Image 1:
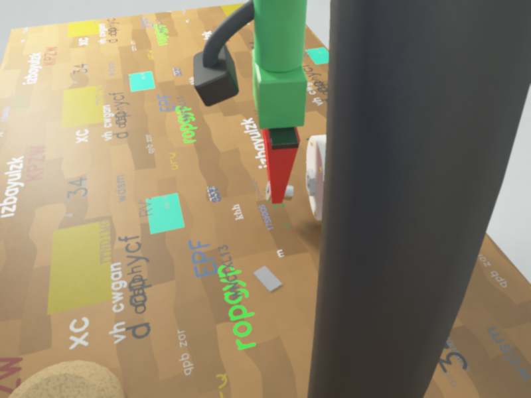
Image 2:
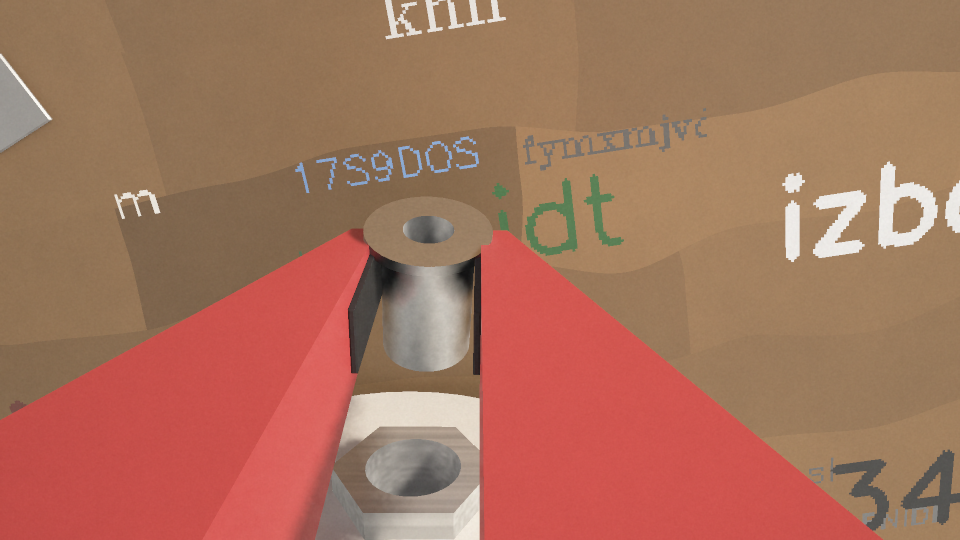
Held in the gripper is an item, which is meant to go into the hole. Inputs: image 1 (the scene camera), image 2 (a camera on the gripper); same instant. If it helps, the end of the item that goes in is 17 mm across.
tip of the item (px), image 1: (291, 193)
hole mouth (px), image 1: (308, 182)
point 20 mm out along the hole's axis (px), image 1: (290, 184)
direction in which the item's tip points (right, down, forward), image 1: [0.97, 0.13, 0.23]
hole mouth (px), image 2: (413, 466)
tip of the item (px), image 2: (426, 341)
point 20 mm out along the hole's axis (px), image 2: (411, 372)
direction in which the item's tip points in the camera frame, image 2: [-0.06, 0.81, 0.58]
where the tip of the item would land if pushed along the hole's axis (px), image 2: (427, 421)
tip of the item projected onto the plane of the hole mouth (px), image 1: (307, 191)
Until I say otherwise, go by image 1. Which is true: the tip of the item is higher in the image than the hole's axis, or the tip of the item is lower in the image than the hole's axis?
lower
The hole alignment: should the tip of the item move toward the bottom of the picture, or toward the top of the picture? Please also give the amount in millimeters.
9.8 mm up
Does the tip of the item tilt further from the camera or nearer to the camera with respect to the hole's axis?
further
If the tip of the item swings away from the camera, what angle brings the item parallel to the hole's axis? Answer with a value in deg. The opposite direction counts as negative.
-9
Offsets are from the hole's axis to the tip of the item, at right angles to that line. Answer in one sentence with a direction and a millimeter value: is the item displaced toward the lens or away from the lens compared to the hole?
It is displaced 11.9 mm away from the lens.
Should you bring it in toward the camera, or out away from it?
In toward the camera
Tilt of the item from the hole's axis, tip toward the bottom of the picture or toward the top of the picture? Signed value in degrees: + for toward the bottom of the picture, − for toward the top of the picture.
12
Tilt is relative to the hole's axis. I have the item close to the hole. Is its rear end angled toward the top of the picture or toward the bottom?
Top
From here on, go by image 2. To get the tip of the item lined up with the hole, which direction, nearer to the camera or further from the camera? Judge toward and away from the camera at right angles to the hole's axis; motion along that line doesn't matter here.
nearer
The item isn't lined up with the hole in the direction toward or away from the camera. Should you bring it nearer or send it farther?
Nearer
